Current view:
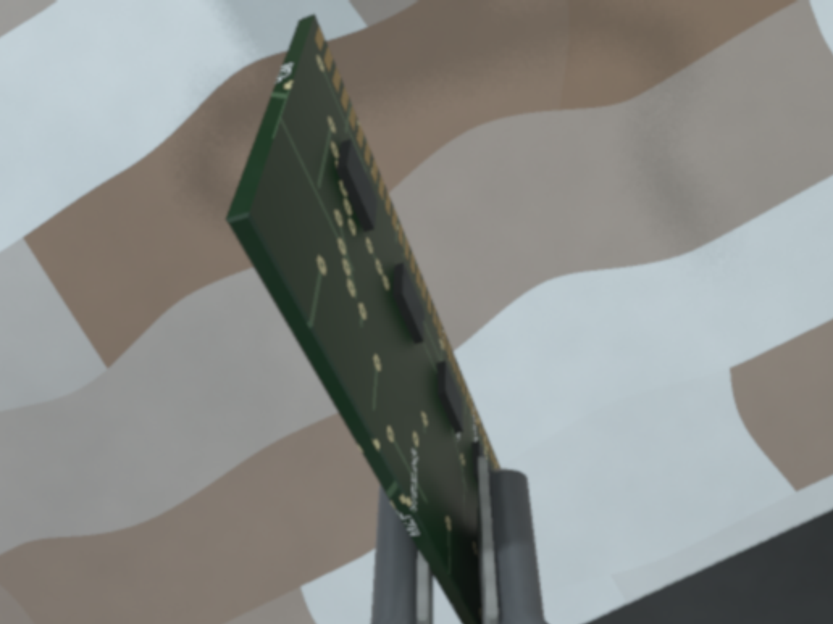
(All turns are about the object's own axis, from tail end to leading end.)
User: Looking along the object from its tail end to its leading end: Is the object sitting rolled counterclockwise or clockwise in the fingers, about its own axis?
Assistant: Counterclockwise
